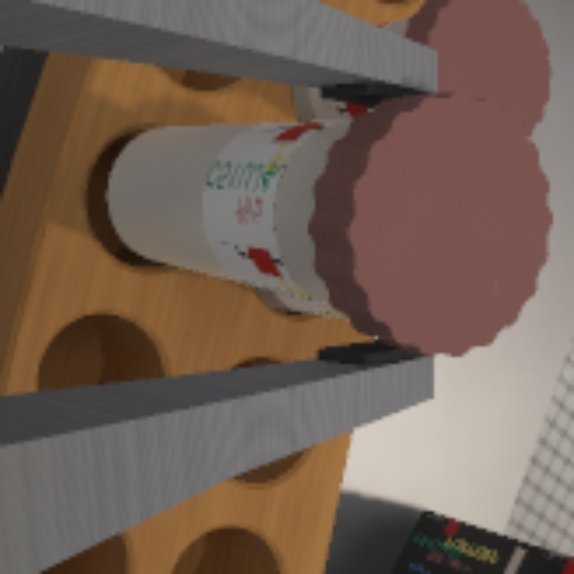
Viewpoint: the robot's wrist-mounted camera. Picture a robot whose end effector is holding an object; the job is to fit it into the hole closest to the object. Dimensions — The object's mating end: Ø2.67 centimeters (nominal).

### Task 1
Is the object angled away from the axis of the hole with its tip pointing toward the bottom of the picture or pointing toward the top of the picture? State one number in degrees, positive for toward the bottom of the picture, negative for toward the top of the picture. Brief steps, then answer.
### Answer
Tip at (166, 194)
50 mm back along its center line: (292, 207)
If it were straight, that would be at (292, 187)
The difference has a component of 20.0 px toward the bottom of the picture
At about 6.39 px/mm, that's 20.0 / 6.39 = 3.1 mm
Its tail end leans asin(3.1 / 50) = 4° that way, so its tip points toward the top of the picture
Answer: -4
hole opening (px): (152, 198)
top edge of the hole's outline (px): (149, 128)
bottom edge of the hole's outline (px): (155, 268)
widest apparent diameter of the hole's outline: 140 px
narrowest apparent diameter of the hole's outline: 124 px
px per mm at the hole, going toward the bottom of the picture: 4.9
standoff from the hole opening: 6.9 mm
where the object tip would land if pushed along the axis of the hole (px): (154, 194)
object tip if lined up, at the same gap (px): (164, 198)
